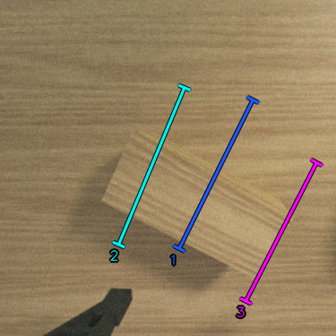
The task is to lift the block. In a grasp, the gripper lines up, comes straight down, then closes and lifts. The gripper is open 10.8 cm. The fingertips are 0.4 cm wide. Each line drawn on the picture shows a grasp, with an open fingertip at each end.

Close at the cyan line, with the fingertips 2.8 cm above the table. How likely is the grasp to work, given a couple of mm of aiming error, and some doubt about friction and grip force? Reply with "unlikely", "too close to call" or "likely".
likely
